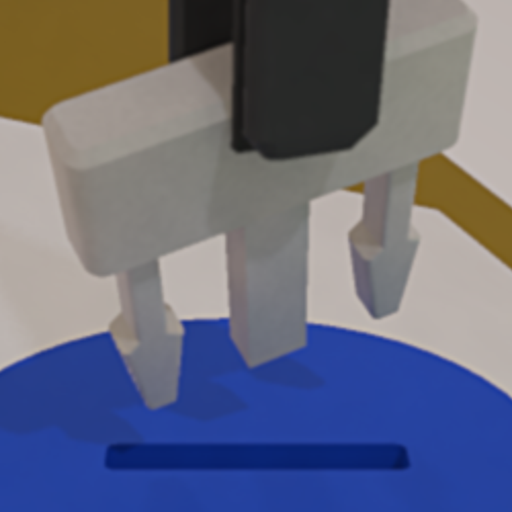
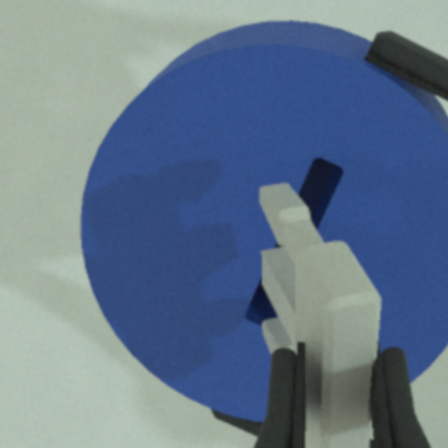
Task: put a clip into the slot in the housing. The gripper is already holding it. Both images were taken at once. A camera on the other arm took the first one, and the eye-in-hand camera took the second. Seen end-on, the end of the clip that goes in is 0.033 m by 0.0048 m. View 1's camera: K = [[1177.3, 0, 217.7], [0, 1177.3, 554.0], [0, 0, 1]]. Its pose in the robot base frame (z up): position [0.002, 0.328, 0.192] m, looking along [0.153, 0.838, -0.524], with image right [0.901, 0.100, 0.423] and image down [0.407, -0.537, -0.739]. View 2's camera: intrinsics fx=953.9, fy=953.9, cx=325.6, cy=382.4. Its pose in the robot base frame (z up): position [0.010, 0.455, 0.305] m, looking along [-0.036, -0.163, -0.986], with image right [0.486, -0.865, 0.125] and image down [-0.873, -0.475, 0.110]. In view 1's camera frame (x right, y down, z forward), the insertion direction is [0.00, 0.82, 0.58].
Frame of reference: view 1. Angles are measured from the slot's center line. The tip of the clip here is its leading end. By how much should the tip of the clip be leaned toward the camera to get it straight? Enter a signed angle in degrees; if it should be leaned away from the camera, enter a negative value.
25.6°
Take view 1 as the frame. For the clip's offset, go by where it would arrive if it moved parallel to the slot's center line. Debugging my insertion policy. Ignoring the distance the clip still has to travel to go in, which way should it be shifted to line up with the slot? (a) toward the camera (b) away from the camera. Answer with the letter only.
a
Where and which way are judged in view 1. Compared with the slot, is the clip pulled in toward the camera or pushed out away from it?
Pushed out
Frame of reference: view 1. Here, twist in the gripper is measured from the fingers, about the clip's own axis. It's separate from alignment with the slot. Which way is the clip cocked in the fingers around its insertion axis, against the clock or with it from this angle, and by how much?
With the clock, 1.9°
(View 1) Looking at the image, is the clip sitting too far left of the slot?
No
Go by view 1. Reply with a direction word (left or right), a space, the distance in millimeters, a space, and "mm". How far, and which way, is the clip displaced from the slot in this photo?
right 1 mm
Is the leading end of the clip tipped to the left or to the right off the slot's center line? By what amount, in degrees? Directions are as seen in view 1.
1.6 degrees right
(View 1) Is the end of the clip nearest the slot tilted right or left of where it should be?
right
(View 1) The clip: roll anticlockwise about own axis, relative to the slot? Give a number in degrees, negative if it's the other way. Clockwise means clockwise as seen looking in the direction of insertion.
24.1
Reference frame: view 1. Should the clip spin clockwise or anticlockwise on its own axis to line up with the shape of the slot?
Clockwise
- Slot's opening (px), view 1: [256, 456]
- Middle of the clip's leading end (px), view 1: [268, 344]
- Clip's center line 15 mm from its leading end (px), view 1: [266, 243]
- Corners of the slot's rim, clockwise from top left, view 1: [107, 443], [405, 443], [411, 469], [103, 469]
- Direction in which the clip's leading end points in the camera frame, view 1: [0.05, 0.48, 0.87]
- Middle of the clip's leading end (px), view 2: [275, 263]
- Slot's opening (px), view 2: [292, 246]
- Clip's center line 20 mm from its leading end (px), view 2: [313, 336]
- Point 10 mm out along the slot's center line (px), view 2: [287, 268]
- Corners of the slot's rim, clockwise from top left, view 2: [315, 155], [345, 168], [270, 330], [242, 318]
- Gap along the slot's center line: 13 mm
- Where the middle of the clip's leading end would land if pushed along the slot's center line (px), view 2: [281, 236]
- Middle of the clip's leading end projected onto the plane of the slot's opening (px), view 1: [265, 445]
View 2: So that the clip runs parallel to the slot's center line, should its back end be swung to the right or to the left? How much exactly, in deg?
24.6 degrees left
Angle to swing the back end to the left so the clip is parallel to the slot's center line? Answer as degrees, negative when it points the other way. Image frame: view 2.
24.6
